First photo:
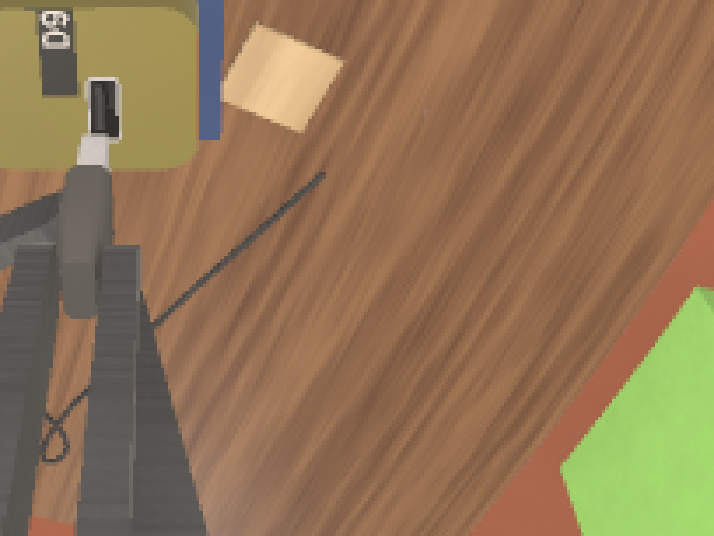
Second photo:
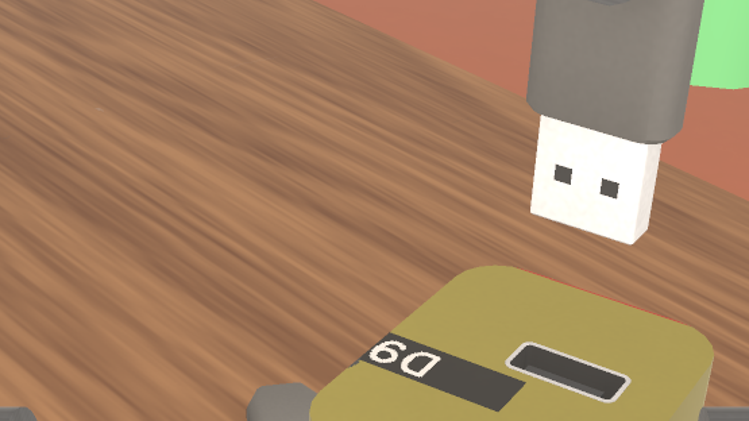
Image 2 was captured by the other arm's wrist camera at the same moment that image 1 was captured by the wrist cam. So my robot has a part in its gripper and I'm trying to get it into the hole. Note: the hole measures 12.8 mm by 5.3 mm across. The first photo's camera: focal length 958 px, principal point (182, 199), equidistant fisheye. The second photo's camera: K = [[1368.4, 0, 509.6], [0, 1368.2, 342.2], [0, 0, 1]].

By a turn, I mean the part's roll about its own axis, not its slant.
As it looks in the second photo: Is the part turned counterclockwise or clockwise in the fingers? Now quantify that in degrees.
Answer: 0°
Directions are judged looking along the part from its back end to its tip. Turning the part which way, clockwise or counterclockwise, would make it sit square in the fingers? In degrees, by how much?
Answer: 0°
